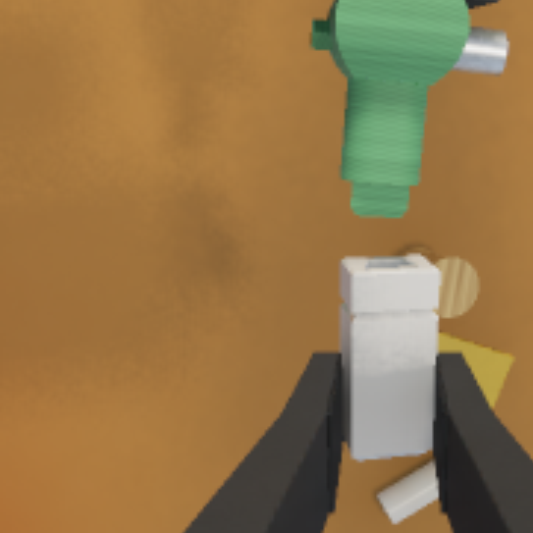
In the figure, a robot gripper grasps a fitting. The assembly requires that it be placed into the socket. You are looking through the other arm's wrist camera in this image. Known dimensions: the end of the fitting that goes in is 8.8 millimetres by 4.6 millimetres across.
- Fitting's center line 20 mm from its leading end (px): [387, 86]
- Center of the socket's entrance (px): [389, 263]

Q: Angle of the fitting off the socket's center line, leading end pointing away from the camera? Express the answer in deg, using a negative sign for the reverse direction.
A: -3

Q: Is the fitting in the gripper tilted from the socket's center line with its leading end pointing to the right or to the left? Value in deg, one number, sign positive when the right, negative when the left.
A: -4

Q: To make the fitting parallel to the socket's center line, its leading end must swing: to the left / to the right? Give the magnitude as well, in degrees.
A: 4 degrees right
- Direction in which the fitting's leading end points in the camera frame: [-0.09, 0.93, 0.35]
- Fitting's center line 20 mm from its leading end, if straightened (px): [378, 85]
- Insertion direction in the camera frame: [-0.02, 0.92, 0.39]

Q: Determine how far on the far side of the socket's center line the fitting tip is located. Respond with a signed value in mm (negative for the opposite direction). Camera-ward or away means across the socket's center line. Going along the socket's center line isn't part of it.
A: 0
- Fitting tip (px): [376, 214]

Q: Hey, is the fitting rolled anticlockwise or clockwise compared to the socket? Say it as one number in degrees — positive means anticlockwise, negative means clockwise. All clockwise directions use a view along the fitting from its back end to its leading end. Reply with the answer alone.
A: -6

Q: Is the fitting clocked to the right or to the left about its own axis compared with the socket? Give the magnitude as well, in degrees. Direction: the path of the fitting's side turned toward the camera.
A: 6 degrees left
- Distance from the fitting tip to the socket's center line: 2 mm
